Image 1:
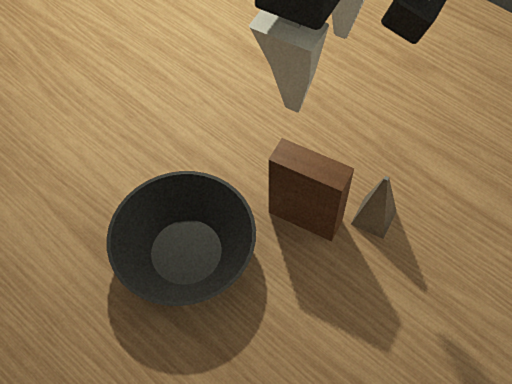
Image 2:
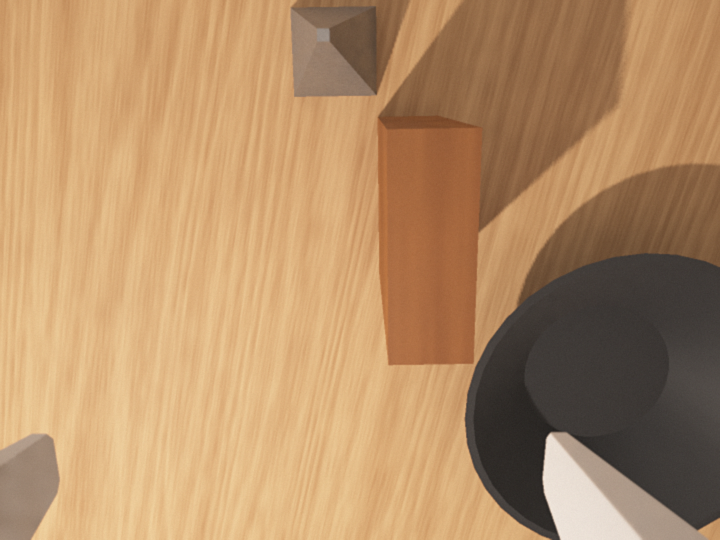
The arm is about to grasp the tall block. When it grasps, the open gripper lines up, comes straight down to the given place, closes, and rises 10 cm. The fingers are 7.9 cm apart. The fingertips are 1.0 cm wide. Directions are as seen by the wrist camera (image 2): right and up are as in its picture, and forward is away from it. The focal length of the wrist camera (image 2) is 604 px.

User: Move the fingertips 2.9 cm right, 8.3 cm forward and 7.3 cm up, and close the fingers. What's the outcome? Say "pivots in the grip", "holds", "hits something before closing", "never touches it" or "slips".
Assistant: holds

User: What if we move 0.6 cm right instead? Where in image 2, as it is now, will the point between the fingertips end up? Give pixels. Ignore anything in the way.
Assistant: (338, 459)
